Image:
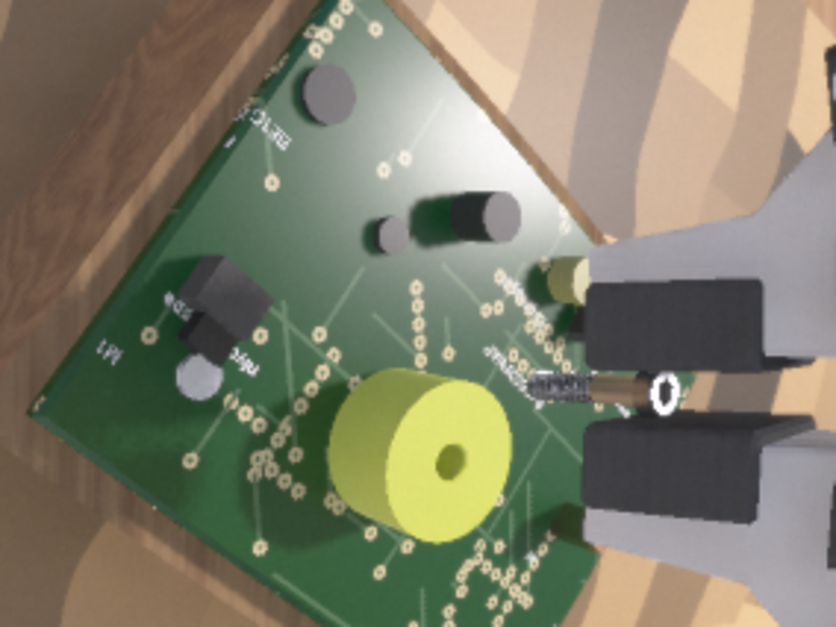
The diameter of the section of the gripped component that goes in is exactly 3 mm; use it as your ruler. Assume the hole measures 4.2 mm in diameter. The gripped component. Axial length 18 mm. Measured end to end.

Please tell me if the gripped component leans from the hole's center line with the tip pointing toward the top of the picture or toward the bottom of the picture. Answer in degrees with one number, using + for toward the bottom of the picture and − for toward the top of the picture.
5
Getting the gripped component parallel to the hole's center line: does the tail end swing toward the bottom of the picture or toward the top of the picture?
down
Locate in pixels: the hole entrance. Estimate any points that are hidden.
[451, 462]
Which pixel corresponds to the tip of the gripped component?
[536, 385]
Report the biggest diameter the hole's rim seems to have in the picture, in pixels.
37
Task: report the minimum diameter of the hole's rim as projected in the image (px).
27
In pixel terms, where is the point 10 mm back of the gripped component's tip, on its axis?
[606, 389]
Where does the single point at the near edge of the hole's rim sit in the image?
[438, 459]
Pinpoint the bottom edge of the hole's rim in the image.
[446, 480]
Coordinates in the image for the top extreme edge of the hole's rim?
[456, 444]
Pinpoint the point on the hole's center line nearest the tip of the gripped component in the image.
[521, 485]
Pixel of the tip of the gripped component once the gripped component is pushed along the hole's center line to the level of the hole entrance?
[464, 370]
